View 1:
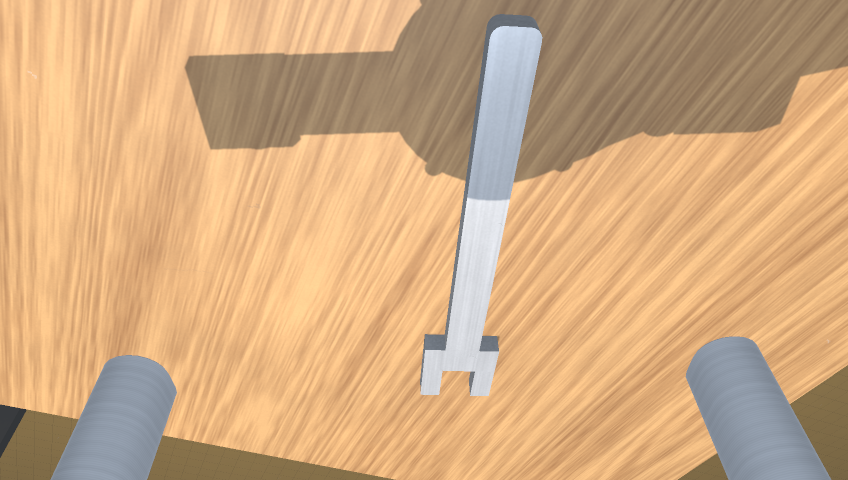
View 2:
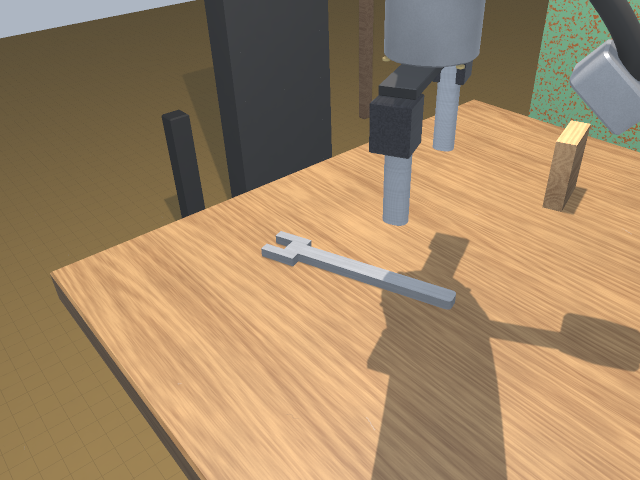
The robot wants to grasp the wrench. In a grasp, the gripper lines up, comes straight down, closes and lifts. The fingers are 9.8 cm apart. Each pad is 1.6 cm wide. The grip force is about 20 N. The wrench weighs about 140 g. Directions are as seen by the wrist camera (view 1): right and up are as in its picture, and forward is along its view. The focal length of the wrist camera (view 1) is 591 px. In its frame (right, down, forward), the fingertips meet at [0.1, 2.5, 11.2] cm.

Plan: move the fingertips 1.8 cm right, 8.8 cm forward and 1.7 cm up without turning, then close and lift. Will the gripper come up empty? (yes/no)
no

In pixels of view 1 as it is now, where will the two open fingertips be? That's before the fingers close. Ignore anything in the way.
[334, 266] and [624, 257]

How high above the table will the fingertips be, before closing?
0.5 cm

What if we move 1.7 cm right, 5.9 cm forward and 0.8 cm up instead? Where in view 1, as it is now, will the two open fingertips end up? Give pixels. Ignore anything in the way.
[318, 302] and [656, 291]

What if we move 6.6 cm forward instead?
[265, 327] and [590, 317]
